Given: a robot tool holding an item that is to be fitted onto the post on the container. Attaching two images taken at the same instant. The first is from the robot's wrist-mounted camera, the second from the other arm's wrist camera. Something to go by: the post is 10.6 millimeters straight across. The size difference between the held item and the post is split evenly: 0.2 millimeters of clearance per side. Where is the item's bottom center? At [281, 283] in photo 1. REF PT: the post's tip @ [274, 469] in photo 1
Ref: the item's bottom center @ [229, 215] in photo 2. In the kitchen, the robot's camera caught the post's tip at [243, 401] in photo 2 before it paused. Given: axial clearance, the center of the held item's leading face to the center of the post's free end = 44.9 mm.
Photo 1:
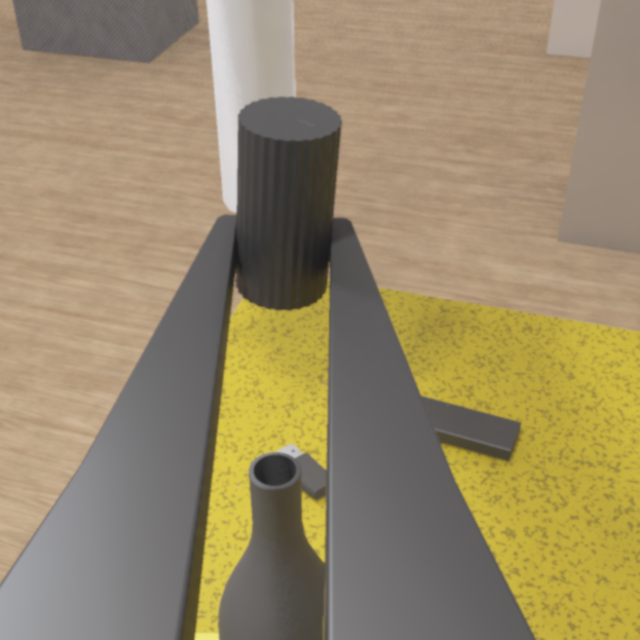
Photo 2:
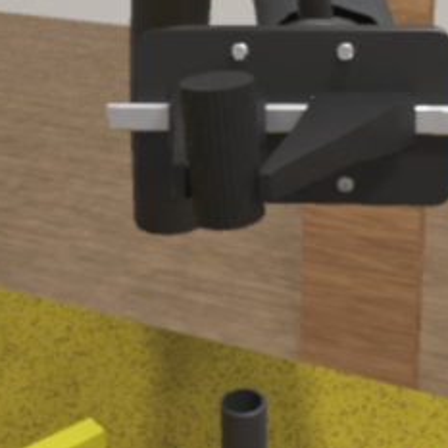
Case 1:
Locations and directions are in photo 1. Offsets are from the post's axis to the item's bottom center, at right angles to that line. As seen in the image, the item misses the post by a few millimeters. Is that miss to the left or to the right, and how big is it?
To the right, 3 mm
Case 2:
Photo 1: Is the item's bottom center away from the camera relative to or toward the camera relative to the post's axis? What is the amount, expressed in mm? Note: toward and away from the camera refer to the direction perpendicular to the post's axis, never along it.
0 mm
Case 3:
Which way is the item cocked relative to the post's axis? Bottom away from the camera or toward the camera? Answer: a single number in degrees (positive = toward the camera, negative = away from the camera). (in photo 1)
0
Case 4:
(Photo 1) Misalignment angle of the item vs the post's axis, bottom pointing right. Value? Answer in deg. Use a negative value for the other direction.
-4
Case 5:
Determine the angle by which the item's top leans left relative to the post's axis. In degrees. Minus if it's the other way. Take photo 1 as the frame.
-4
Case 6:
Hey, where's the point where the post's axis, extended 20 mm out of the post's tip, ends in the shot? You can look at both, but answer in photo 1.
[271, 394]
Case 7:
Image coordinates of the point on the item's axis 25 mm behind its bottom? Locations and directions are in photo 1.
[288, 147]
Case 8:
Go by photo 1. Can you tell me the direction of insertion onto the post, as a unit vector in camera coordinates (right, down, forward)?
[0.03, 0.79, 0.61]
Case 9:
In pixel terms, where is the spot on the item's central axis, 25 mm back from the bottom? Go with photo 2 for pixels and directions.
[218, 103]
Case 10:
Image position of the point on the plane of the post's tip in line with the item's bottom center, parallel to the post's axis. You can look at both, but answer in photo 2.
[232, 399]
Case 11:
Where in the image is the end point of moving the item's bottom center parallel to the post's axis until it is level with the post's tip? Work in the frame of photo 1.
[288, 471]
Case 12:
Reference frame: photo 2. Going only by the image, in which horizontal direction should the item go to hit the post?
Rightward
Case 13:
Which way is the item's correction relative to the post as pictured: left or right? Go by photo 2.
Right
